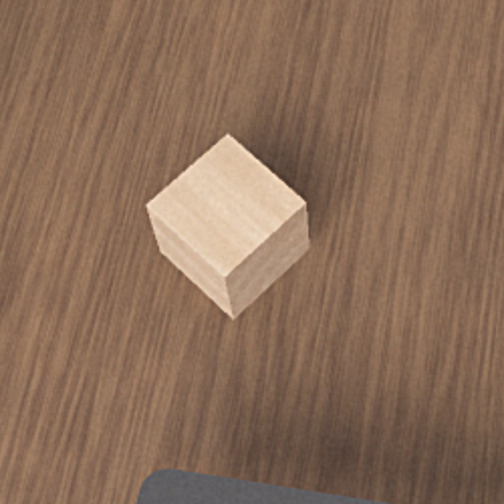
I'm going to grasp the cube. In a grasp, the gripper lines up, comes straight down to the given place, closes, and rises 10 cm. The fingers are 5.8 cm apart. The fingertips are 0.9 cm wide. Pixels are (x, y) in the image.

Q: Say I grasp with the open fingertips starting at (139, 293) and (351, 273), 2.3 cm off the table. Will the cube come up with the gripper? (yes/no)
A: no
